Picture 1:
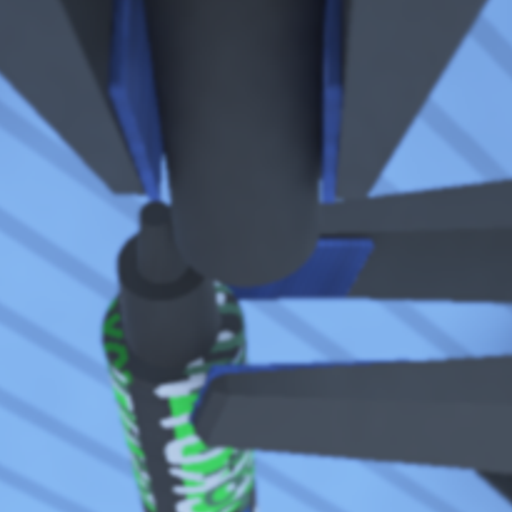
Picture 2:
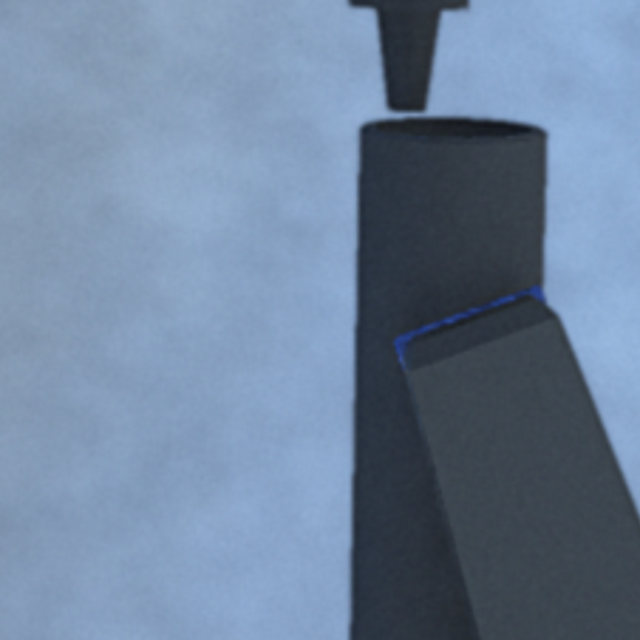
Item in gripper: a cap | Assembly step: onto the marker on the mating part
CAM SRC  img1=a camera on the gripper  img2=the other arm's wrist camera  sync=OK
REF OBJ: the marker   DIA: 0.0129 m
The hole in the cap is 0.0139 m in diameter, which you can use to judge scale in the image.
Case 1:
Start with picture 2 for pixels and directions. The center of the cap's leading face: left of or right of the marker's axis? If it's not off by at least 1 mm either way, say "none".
right

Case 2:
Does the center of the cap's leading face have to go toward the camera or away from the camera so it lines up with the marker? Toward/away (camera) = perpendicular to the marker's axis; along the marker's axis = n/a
away

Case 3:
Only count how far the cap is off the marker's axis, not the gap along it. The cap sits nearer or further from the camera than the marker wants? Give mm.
Nearer, 10 mm.

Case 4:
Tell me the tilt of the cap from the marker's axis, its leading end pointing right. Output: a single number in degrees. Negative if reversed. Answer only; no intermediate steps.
0

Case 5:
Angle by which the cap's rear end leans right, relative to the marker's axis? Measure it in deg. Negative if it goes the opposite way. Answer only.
0
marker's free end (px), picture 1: [155, 213]
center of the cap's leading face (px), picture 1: [247, 228]
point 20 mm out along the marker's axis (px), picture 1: [137, 93]
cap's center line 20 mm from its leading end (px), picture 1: [240, 109]
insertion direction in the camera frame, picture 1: [0.02, 0.54, 0.84]
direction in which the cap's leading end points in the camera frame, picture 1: [0.02, 0.54, 0.84]
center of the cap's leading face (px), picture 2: [453, 127]
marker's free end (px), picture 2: [406, 110]
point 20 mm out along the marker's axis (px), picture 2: [402, 317]
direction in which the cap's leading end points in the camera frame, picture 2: [0.02, -1.00, -0.07]
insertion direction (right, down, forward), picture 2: [0.02, -1.00, -0.07]
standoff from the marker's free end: 0 mm
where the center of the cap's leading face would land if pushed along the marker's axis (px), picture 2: [453, 125]
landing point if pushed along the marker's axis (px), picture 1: [247, 229]
